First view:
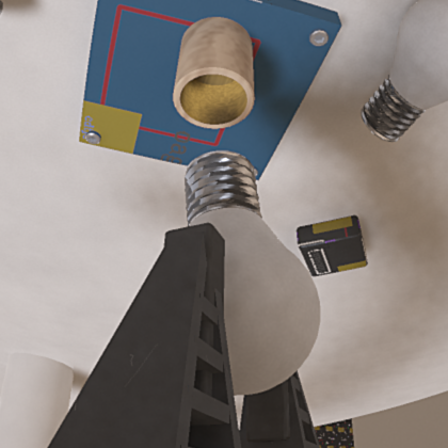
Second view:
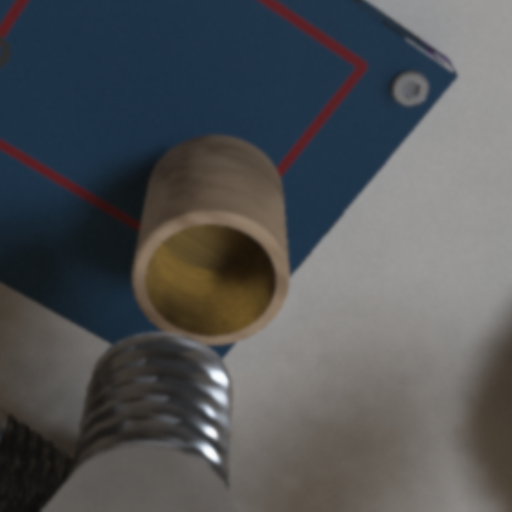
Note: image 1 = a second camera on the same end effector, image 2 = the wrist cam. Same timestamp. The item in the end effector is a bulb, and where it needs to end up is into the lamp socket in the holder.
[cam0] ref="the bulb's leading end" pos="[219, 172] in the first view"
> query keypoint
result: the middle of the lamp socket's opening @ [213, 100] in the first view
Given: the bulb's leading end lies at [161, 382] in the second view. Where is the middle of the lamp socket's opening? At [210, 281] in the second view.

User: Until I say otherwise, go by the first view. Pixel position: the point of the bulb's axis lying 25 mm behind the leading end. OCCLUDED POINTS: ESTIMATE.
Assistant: [229, 262]

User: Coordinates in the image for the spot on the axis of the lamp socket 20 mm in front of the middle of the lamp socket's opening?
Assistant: [210, 157]

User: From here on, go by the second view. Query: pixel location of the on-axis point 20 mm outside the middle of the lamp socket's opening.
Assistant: [206, 375]

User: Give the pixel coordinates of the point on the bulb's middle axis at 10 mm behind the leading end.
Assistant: [153, 450]

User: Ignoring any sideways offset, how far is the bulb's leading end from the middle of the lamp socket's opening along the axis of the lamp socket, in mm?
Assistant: 20.8 mm

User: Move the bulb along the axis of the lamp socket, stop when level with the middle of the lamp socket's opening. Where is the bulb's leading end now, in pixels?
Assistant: [173, 283]

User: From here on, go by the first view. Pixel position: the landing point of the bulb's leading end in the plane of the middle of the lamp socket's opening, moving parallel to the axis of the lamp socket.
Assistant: [221, 113]

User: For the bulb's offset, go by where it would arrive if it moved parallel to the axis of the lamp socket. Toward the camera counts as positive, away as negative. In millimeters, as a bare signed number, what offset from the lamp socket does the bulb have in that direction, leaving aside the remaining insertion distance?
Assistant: -4.7

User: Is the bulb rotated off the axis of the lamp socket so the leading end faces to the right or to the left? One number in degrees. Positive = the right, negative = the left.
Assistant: -6

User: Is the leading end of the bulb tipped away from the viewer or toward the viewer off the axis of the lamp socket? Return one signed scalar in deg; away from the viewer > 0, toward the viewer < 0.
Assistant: 1

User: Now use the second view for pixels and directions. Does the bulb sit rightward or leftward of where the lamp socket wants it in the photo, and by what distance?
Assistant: Leftward, 5.1 mm

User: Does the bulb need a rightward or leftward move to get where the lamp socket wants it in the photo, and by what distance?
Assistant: Rightward, 5.1 mm
